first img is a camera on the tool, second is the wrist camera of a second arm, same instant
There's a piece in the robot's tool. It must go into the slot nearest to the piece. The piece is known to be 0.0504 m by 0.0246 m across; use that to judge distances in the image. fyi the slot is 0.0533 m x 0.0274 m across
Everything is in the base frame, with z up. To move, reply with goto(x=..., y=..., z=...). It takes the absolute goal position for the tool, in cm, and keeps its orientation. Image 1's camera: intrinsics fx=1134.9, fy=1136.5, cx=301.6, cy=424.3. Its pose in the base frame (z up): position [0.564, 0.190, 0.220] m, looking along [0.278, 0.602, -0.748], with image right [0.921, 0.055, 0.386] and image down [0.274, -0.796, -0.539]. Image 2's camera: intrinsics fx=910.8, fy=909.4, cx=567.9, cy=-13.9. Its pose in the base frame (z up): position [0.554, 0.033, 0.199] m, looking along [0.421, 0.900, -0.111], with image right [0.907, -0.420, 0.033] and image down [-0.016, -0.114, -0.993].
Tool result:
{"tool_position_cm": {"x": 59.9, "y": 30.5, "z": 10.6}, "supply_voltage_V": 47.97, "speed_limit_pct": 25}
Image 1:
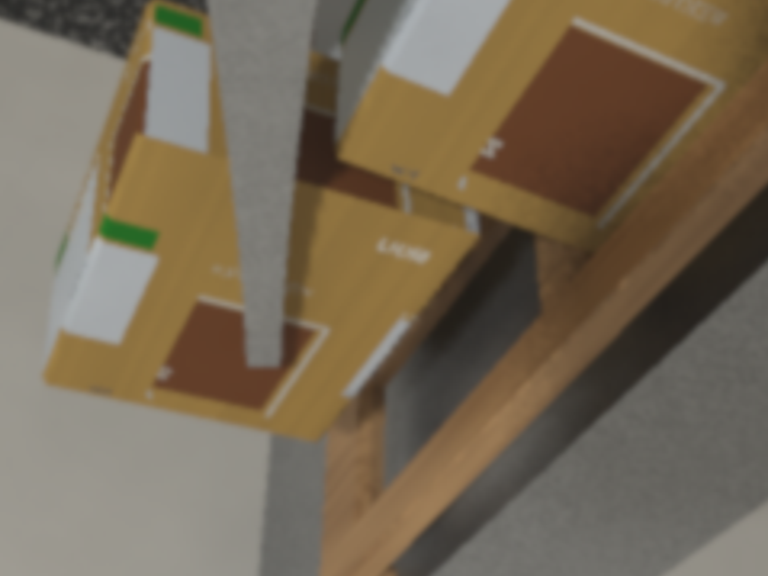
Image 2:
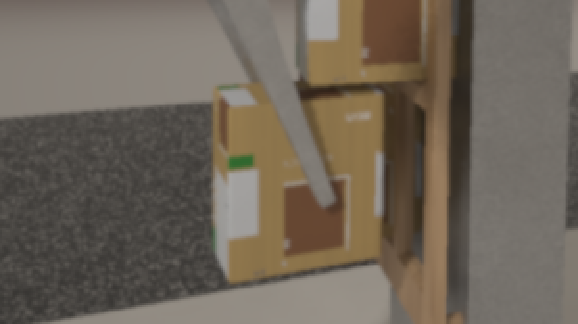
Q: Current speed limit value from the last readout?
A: 25%
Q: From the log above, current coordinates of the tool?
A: {"x": 59.9, "y": 30.5, "z": 10.6}
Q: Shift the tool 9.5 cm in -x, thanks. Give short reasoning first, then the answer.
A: Now at {"x": 59.9, "y": 30.5, "z": 10.6}
Move by {"x": -9.5, "y": 0.0, "z": 0.0}
x: 59.9 - 9.5 = 50.4
y: 30.5 + 0.0 = 30.5
z: 10.6 + 0.0 = 10.6
So: goto(x=50.4, y=30.5, z=10.6)
